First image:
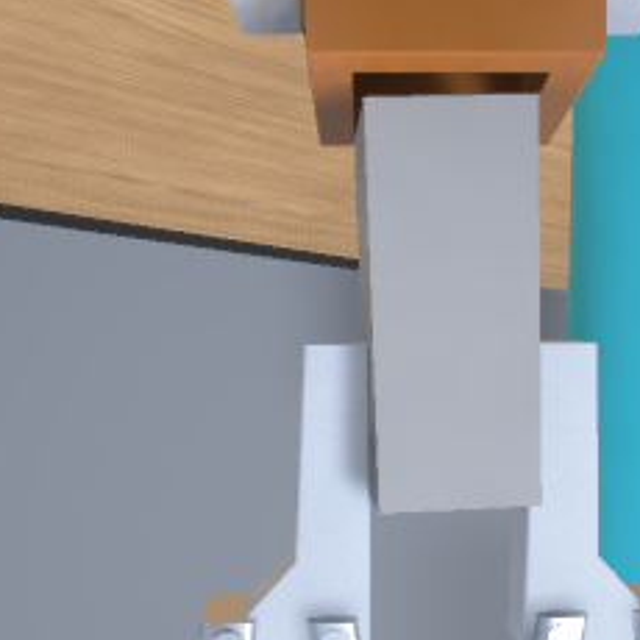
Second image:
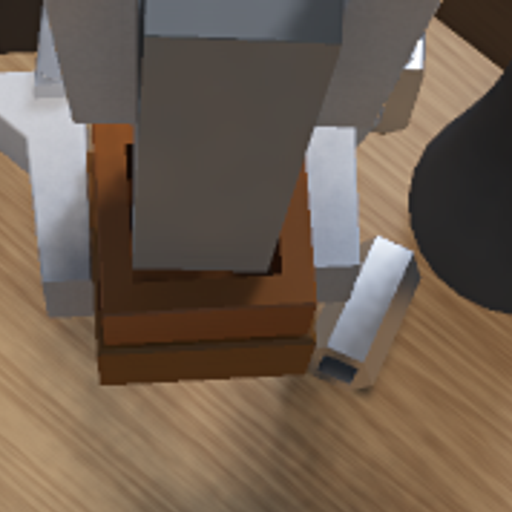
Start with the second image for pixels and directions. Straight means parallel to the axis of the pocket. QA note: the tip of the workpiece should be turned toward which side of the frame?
Right
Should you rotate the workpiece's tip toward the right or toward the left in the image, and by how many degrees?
Toward the right, 3°
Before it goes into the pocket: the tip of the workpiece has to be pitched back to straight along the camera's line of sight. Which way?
Toward the lens
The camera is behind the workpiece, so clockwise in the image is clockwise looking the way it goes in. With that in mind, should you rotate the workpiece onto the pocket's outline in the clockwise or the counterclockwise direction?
Rotate it in the counterclockwise direction.
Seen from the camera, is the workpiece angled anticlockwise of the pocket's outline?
No
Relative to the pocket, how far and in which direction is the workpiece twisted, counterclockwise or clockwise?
It's twisted 4° clockwise.
